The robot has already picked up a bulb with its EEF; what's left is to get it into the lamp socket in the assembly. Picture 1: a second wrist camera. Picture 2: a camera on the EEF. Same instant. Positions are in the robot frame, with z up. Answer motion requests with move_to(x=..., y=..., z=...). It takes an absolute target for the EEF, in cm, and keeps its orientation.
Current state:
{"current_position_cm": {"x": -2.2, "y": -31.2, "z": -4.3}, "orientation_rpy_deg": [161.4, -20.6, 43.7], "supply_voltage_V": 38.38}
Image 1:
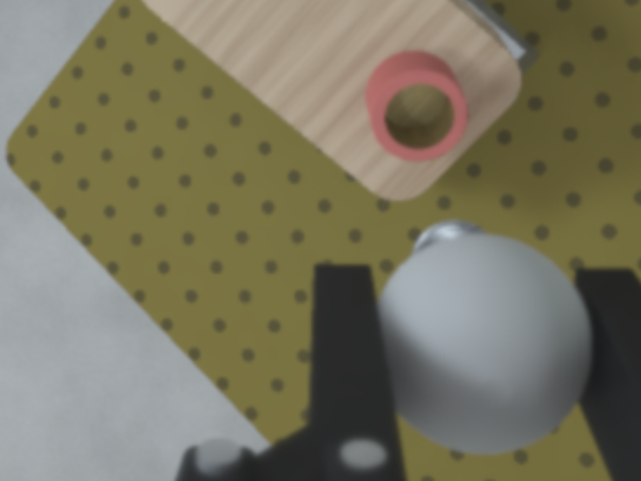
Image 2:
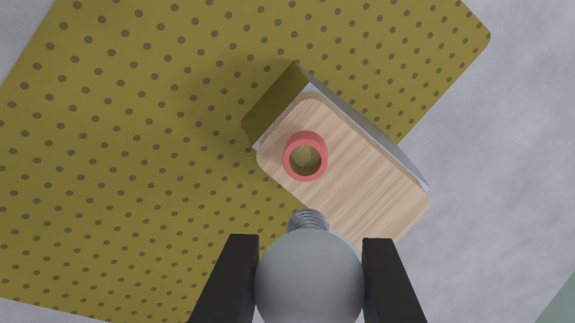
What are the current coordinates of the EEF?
{"x": -2.2, "y": -31.2, "z": -4.3}
